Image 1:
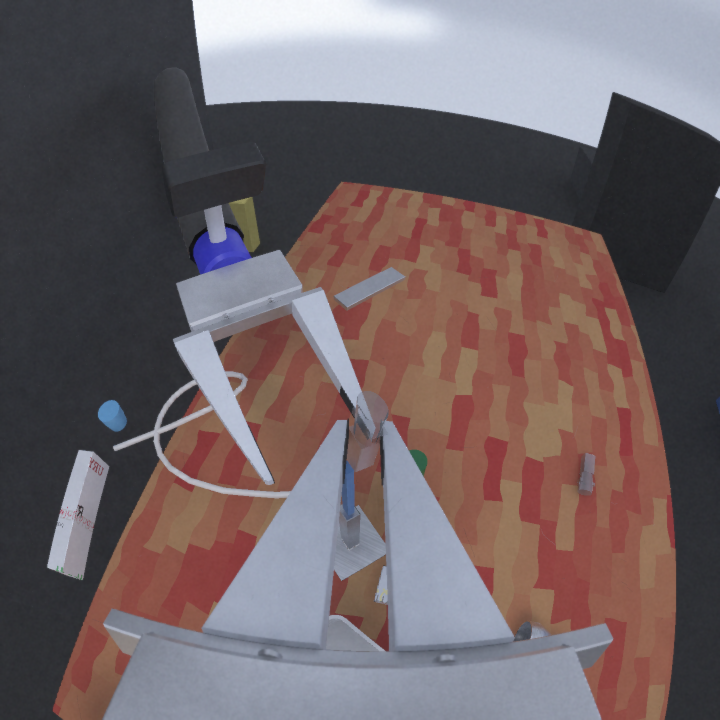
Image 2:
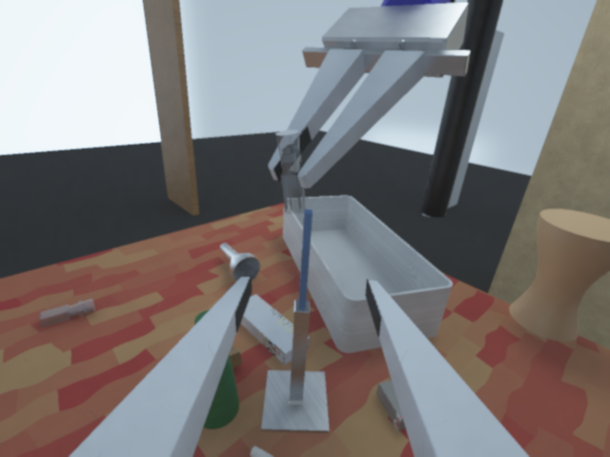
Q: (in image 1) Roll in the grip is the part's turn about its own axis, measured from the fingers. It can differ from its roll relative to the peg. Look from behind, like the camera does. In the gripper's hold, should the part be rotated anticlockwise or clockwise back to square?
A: It should be rotated clockwise by 30 degrees.
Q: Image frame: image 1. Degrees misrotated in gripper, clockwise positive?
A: -30°
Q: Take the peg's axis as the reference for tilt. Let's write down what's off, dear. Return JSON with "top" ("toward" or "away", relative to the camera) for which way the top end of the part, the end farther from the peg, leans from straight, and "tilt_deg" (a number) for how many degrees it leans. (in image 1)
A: {"top": "away", "tilt_deg": 4}
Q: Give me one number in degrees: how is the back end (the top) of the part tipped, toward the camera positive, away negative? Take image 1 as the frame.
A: -4°
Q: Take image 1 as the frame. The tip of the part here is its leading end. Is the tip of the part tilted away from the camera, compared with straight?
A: No
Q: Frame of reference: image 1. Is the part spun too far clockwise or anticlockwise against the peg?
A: clockwise
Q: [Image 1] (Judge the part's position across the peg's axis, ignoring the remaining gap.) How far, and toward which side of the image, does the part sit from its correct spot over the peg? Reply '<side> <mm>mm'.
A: right 5.8mm
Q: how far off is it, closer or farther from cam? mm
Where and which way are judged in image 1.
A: farther, 4.3 mm
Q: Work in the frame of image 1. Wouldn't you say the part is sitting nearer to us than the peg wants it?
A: No
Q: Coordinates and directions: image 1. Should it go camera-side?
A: Yes.
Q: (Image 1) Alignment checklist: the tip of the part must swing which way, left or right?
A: right
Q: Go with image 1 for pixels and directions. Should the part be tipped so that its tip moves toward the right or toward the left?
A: Its tip should move toward the right.
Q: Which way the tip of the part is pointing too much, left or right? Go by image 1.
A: It points too much to the left.
